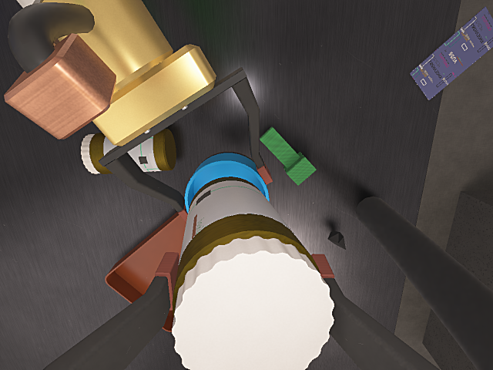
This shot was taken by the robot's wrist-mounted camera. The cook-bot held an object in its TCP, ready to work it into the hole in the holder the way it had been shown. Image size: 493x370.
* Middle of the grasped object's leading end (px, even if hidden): [228, 214]
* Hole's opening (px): [226, 201]
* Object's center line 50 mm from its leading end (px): [235, 241]
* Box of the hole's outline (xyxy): [187, 163, 266, 236]
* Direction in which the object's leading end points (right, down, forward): [-0.15, -0.23, 0.96]
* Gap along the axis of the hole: 20.5 mm
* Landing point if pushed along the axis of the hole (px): [230, 204]

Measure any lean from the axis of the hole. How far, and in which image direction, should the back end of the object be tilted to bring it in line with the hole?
7° to the left

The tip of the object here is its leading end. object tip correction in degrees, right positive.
7

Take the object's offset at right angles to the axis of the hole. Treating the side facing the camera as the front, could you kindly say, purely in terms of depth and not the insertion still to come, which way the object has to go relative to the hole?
Toward the front

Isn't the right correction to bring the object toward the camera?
Yes

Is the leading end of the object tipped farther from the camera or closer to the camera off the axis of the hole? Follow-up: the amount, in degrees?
Farther, 8 degrees

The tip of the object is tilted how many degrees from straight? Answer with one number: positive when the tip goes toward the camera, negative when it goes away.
-8°
